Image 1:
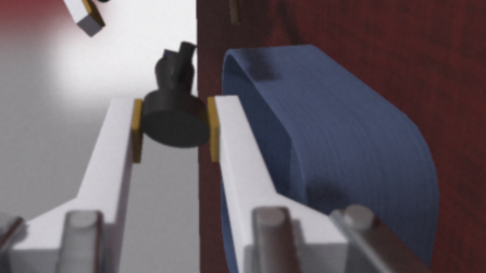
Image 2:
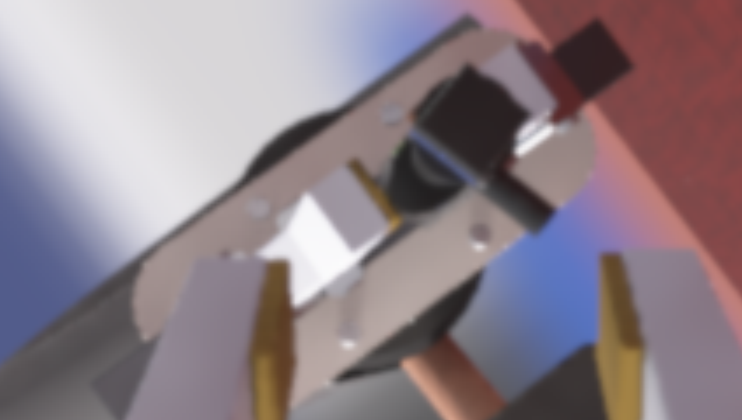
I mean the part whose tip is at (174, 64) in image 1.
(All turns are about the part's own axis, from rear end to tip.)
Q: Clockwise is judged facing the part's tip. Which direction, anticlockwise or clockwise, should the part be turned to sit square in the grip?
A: Clockwise
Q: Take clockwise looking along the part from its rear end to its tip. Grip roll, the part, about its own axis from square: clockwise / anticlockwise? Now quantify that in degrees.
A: 15° clockwise
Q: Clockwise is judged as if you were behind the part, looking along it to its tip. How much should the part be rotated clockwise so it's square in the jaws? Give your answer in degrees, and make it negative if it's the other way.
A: -15
